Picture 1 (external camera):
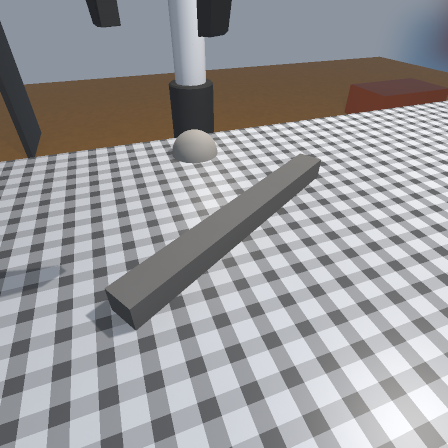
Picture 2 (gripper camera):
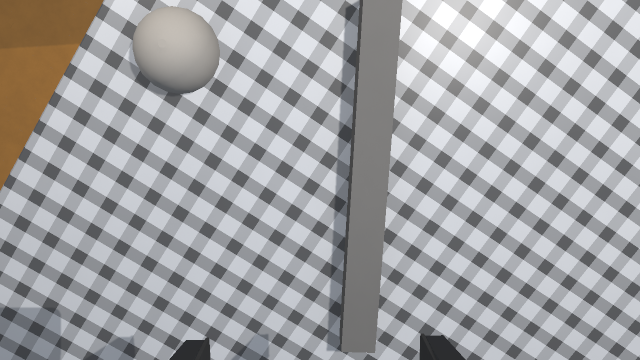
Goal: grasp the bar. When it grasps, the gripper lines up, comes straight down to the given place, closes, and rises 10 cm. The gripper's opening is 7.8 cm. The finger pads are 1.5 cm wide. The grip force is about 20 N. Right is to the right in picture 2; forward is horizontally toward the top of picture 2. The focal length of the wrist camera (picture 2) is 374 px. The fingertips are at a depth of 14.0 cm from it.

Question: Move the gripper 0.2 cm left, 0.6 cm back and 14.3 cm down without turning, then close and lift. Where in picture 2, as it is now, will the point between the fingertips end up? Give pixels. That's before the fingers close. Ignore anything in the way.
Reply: [312, 244]

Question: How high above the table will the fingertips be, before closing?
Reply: 0.9 cm

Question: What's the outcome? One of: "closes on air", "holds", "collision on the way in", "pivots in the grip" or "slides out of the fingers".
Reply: collision on the way in

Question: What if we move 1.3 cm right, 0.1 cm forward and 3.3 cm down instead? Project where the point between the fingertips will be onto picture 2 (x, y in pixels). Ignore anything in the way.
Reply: [342, 308]

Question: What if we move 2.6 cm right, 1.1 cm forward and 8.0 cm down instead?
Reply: [359, 251]

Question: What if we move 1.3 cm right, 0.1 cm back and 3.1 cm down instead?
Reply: [343, 313]

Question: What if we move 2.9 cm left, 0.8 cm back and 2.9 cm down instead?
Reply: [251, 330]

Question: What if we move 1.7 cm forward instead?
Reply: [315, 311]

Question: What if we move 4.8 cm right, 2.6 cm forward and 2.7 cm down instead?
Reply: [424, 259]
